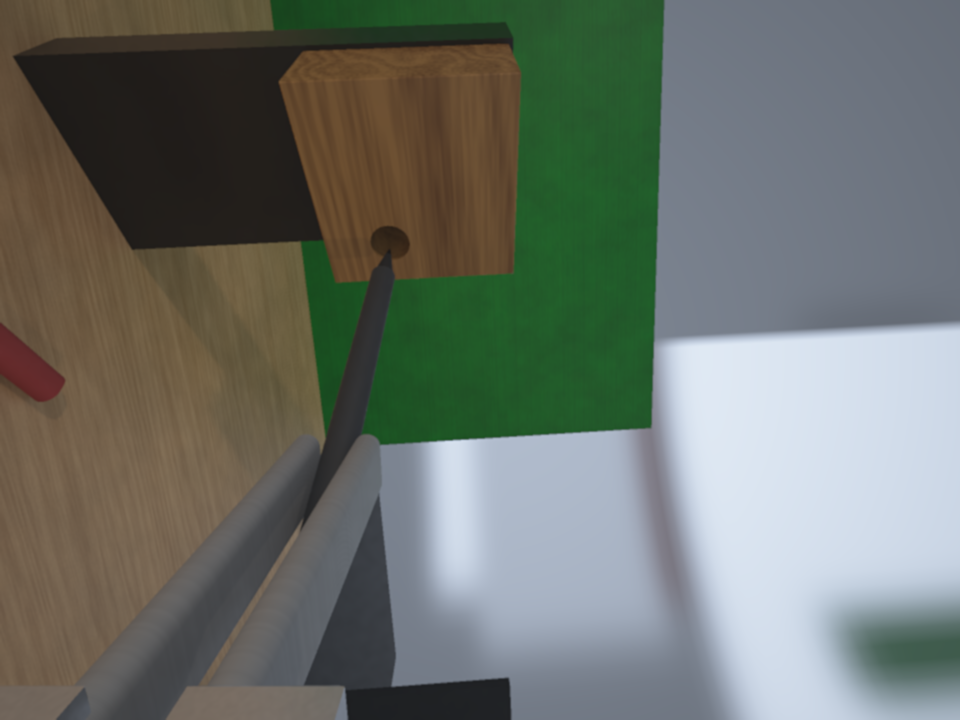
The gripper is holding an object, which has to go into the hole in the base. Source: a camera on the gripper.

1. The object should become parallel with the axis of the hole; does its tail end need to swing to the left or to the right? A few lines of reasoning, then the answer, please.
Leading end at x=389, y=249
50 mm back along its center line: x=368, y=334
If it were straight, that would be at x=378, y=334
The difference has a component of 9.5 px to the left
At about 3.18 px/mm, that's 9.5 / 3.18 = 3.0 mm
Its tail end leans asin(3.0 / 50) = 3° that way, so its leading end points to the right
Final answer: Right
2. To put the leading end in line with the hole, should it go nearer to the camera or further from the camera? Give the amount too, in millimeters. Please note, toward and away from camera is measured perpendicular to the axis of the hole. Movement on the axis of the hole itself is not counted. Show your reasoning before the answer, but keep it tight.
Leading end at x=389, y=249, hole at x=390, y=243
Gap along the axis ≈ 2.5 mm
Pushed straight in, it lands at x=390, y=246
Its miss has a component of 3.2 px further from the camera
Scale that way ≈ 2.17 px/mm
Offset = 3.2 / 2.17 = 1.5 mm
Final answer: Nearer, 1.5 mm
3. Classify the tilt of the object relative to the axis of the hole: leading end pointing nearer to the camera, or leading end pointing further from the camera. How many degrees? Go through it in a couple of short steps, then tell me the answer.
Leading end at x=389, y=249
50 mm back along its center line: x=368, y=334
If it were straight, that would be at x=378, y=334
The difference has a component of 2.0 px further from the camera
At about 2.29 px/mm, that's 2.0 / 2.29 = 0.9 mm
Its tail end leans asin(0.9 / 50) = 1° that way, so its leading end points nearer to the camera
Final answer: Nearer, 1 deg
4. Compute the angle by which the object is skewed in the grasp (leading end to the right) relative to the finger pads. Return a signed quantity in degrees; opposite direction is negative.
0
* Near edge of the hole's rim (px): x=392, y=226
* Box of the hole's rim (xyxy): [370, 225, 409, 260]
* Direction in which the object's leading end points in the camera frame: [0.00, -0.71, 0.70]
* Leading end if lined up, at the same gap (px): x=389, y=246
